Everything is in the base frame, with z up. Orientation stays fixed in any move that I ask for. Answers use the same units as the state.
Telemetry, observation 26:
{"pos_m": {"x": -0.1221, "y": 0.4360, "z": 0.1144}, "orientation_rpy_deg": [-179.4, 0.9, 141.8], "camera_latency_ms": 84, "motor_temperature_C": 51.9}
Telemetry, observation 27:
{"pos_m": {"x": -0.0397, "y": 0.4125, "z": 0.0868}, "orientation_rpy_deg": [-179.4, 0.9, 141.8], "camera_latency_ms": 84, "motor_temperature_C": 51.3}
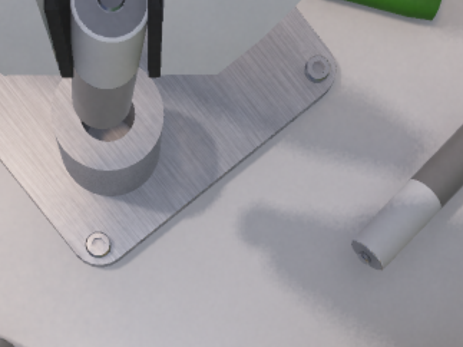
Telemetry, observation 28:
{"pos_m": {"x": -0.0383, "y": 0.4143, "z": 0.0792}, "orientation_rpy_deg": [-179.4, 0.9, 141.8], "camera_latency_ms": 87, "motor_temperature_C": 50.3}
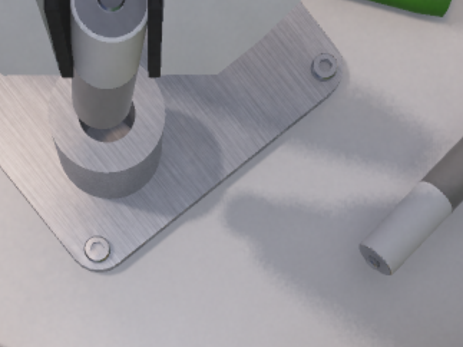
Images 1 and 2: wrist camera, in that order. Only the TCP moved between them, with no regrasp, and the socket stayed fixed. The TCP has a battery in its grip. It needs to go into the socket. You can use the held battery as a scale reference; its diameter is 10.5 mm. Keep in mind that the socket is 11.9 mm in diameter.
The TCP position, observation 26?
{"x": -0.1221, "y": 0.4360, "z": 0.1144}
